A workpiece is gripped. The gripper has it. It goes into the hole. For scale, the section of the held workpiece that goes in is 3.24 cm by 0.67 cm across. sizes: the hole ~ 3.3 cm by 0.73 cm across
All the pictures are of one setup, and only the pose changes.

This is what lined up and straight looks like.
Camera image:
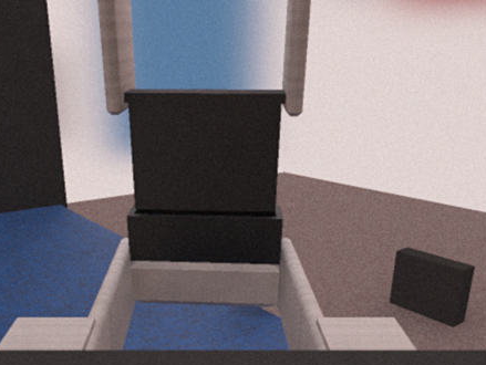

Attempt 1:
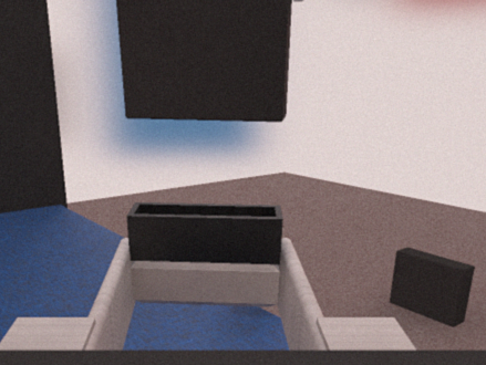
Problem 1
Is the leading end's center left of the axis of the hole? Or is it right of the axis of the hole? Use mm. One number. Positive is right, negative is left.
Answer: 0.0
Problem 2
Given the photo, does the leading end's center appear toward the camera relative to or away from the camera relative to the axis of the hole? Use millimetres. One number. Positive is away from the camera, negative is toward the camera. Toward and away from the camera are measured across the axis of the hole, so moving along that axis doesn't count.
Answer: -6.9
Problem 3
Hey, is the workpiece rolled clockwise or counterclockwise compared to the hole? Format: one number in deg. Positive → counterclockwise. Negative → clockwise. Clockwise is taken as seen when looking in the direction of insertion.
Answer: -10
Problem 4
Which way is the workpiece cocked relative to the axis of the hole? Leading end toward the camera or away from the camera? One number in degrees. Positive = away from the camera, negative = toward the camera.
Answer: 0
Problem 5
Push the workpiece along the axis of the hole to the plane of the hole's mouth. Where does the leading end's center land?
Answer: (205, 220)
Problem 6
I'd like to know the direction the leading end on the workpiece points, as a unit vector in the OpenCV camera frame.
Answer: [0.02, 0.91, 0.42]

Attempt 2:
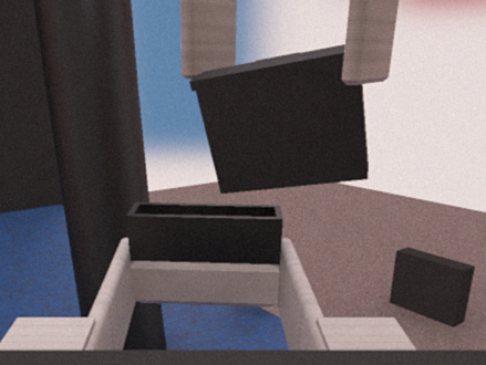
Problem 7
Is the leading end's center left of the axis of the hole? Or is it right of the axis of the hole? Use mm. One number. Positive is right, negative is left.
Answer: 19.8
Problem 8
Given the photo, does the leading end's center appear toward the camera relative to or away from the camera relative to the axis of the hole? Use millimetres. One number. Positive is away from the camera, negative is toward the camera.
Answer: -1.5
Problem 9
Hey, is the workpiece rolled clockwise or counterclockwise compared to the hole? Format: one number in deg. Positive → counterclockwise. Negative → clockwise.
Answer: -13
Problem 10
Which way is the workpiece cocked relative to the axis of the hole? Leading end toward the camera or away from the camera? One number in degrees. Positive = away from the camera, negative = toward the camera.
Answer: 8
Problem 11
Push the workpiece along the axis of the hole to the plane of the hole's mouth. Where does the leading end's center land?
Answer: (290, 214)
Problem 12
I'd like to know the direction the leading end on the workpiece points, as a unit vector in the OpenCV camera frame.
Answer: [0.23, 0.82, 0.52]

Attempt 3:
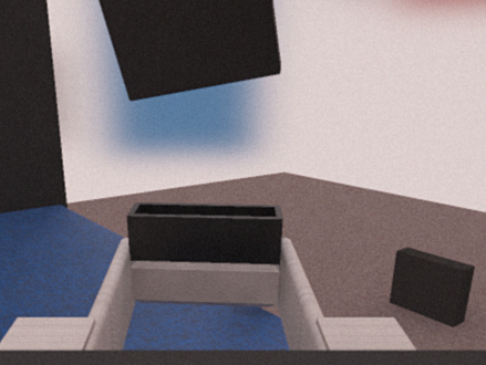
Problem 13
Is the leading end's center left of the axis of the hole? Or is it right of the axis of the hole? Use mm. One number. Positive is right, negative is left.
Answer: -0.1
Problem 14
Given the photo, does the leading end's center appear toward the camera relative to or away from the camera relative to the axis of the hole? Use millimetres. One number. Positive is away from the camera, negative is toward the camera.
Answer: -0.2
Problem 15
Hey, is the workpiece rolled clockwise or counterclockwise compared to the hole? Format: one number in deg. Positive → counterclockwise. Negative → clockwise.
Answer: -5
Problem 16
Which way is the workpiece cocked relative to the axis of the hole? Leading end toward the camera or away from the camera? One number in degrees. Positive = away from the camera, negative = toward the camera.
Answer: 11
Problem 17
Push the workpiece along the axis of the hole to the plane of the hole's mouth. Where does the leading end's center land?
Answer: (205, 210)
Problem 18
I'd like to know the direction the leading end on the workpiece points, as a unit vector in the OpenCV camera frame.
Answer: [0.21, 0.79, 0.57]

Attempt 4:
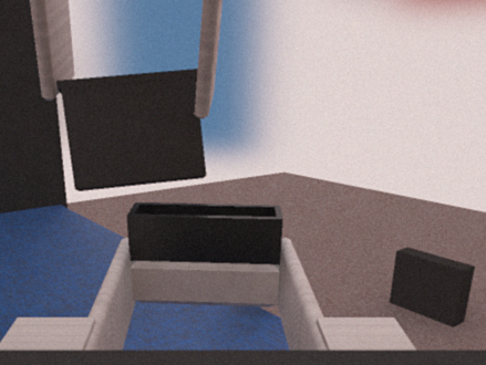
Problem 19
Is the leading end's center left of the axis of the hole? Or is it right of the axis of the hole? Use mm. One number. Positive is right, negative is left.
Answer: -15.3
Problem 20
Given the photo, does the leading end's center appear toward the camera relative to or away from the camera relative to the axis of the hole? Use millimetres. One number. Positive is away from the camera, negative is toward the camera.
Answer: 11.4
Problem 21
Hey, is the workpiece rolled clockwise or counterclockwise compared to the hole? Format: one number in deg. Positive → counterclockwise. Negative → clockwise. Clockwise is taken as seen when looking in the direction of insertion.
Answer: 11
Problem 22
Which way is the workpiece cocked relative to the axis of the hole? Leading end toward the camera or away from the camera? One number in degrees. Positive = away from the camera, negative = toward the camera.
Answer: -19
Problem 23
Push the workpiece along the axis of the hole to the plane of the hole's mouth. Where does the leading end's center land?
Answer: (142, 197)
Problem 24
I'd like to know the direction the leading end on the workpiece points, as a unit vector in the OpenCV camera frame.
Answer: [0.11, 0.99, 0.12]

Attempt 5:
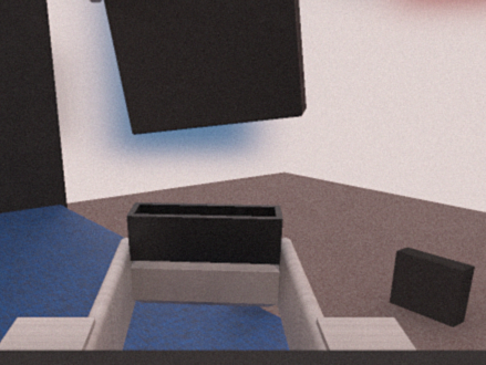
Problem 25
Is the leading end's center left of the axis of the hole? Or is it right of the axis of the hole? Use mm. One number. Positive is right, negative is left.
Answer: 2.5
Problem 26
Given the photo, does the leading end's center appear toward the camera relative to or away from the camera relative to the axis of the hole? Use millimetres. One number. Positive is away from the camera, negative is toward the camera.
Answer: -16.6
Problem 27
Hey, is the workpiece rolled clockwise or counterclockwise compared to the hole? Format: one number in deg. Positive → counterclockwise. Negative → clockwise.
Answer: -12
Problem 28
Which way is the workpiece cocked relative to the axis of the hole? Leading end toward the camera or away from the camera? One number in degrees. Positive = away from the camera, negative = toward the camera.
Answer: 0
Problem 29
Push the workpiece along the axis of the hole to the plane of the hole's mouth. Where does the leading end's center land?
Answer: (216, 236)
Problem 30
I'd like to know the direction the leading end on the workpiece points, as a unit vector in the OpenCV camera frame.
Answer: [0.15, 0.90, 0.42]

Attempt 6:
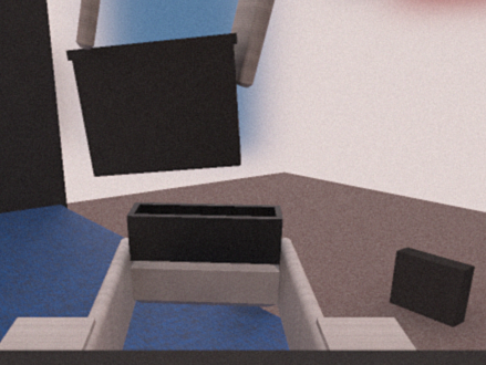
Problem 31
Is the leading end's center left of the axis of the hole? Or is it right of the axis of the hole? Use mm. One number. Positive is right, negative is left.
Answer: -8.3
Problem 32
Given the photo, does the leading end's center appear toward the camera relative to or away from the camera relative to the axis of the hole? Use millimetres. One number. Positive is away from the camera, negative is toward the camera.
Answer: -2.5
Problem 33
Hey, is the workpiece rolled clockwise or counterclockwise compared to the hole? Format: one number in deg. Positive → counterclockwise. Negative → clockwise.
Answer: 0
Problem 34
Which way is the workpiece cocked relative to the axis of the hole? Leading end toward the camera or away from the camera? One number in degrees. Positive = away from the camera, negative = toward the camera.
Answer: -1
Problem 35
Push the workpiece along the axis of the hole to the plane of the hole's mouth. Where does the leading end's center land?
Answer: (170, 214)
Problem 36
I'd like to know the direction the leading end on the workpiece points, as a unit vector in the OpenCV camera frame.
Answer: [0.09, 0.91, 0.41]
